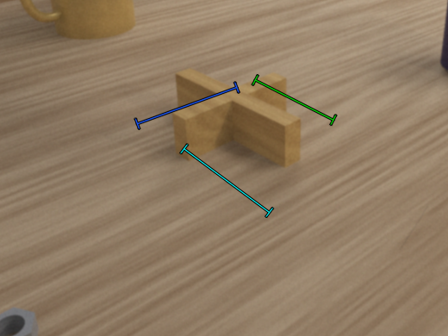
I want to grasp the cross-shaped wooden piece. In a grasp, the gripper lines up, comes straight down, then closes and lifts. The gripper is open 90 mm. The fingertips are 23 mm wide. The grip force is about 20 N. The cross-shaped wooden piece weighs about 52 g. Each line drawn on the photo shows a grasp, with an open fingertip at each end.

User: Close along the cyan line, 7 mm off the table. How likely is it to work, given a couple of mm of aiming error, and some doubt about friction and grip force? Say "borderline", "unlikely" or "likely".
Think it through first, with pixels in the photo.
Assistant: Open fingertips: (184, 148) and (269, 212)
Way in: a finger hits the cross-shaped wooden piece at (185, 108).
Answer: unlikely
